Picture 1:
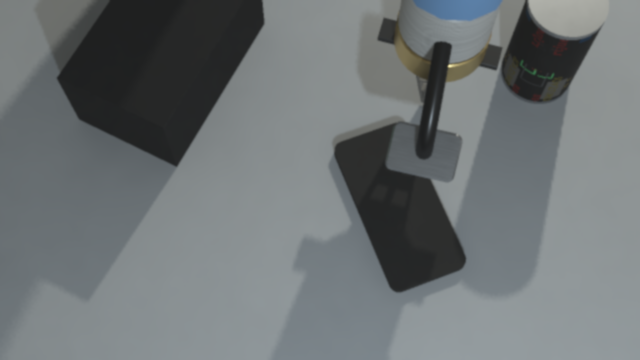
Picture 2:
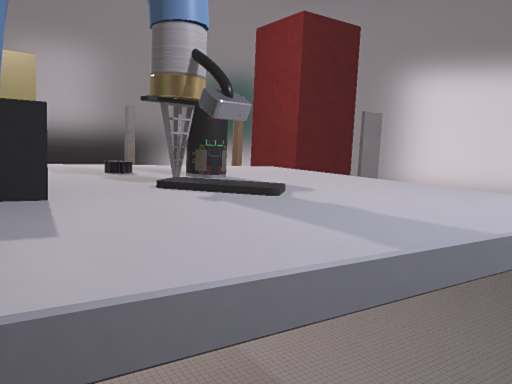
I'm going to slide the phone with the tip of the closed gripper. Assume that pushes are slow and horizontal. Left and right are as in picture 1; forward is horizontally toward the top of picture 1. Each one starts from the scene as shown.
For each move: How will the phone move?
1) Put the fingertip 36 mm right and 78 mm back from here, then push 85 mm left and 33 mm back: It slides along with almost no turn.
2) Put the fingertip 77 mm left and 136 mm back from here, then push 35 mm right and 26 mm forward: It slides along with almost no turn.
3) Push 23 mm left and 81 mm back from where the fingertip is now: It slides, and turns counterclockwise by about 15° (seen from above).
